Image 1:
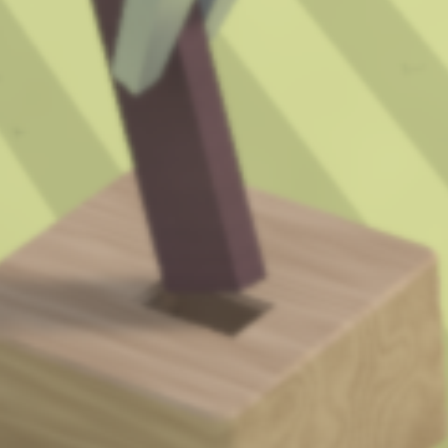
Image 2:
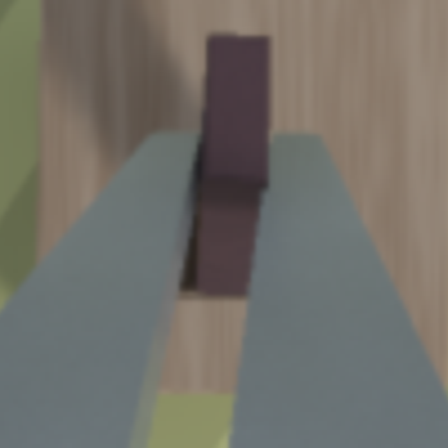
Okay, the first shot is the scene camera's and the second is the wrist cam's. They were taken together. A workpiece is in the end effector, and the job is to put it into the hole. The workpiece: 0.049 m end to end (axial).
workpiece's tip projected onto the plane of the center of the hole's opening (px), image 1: (217, 300)
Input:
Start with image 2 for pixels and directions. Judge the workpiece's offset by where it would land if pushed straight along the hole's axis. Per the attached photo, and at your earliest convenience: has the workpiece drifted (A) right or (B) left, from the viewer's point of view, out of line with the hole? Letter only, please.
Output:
A
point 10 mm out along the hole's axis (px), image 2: (204, 228)
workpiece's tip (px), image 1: (216, 285)
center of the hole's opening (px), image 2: (212, 225)
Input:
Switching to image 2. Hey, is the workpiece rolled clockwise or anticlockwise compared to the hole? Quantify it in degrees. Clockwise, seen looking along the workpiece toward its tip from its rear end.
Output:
0.0°
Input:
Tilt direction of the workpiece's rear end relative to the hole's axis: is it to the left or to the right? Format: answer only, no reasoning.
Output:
right
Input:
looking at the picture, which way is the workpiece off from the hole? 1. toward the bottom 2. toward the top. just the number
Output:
1
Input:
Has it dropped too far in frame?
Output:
Yes
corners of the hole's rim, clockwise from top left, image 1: (140, 299), (175, 273), (266, 306), (231, 332)
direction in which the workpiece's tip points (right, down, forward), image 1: [0.23, 0.92, 0.32]
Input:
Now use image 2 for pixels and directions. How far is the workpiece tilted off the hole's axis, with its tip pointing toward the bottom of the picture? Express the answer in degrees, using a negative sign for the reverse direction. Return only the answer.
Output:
17.4
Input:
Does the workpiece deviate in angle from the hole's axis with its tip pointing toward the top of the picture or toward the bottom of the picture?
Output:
down
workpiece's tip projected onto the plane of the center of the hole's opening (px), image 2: (224, 236)
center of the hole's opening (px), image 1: (203, 303)
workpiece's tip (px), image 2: (222, 237)
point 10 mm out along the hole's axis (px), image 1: (197, 244)
